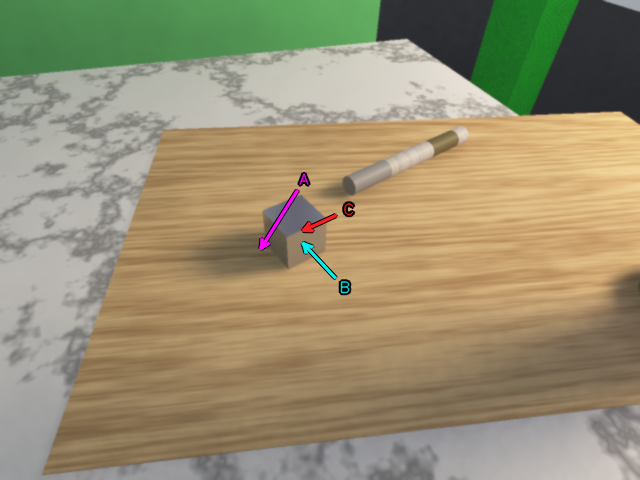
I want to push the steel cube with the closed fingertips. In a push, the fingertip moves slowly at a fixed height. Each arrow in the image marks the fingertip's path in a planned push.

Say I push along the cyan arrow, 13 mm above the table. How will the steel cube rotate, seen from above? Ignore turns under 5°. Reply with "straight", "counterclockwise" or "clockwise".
straight

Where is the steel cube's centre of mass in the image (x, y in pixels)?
(294, 231)
